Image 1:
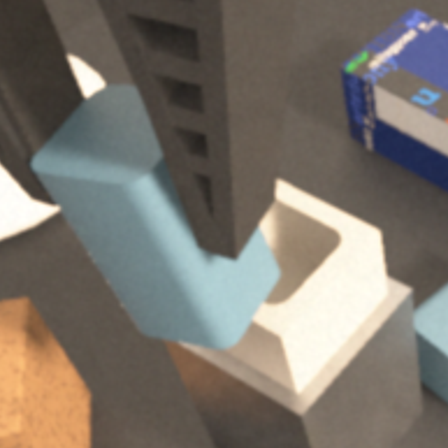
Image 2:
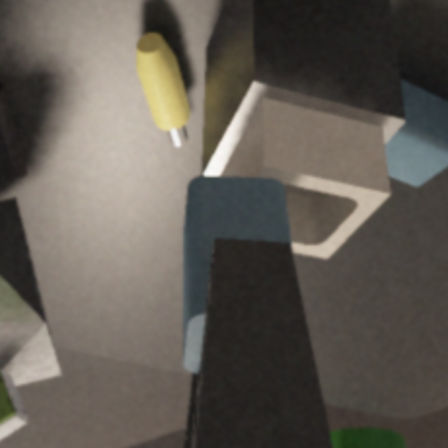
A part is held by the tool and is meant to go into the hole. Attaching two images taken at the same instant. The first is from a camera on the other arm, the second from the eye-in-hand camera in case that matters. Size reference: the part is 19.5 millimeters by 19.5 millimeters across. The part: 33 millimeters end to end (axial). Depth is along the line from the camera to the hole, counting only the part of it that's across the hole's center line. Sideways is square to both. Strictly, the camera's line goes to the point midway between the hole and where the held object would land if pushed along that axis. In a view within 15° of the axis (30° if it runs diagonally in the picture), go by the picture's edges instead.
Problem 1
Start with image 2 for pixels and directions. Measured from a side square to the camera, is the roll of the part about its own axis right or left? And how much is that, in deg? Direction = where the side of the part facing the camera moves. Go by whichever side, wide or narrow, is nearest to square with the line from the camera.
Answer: right, 9°
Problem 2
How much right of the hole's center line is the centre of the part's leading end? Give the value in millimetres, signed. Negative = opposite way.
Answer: -13.8
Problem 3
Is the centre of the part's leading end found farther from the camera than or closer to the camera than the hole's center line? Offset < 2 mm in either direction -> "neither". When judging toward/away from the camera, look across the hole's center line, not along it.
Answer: closer
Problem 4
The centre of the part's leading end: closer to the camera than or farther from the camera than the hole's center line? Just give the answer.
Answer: closer
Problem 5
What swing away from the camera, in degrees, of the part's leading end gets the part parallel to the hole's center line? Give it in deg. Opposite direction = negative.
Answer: -10
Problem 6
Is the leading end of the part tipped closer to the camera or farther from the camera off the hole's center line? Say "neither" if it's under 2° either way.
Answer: farther
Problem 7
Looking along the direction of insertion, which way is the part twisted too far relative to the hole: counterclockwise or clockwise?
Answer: counterclockwise
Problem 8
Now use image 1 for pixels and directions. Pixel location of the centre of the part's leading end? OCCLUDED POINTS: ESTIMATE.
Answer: (209, 298)
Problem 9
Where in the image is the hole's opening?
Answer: (269, 248)
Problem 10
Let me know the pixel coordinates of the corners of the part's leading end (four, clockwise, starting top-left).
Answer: (190, 249), (286, 265), (231, 353), (131, 332)
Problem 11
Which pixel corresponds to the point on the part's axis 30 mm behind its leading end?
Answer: (127, 148)
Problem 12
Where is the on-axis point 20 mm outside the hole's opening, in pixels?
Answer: (245, 160)
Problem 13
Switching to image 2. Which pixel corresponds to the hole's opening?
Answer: (298, 217)
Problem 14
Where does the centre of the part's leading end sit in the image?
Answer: (232, 211)
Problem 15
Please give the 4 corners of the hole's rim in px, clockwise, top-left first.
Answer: (274, 181), (364, 200), (319, 248), (238, 232)
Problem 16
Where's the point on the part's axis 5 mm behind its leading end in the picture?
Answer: (233, 229)
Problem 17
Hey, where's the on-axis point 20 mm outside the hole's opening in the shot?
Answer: (302, 301)
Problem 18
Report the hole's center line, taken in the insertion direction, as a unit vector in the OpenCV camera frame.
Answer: [0.04, -0.90, 0.43]
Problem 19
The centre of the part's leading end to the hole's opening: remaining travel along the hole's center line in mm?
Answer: 2.1 mm
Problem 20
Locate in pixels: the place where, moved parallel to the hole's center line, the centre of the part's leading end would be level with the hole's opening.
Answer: (232, 203)
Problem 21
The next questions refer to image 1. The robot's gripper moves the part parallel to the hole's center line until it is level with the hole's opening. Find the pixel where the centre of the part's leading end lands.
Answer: (212, 306)
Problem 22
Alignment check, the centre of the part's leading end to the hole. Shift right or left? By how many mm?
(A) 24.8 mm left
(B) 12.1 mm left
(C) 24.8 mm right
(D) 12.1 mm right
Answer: D
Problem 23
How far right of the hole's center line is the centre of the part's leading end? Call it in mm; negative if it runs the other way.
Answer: -12.1
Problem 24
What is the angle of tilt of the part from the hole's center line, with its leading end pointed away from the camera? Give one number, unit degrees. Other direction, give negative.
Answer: -8
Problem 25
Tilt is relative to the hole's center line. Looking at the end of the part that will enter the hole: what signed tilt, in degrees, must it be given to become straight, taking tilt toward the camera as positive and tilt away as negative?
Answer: -8°
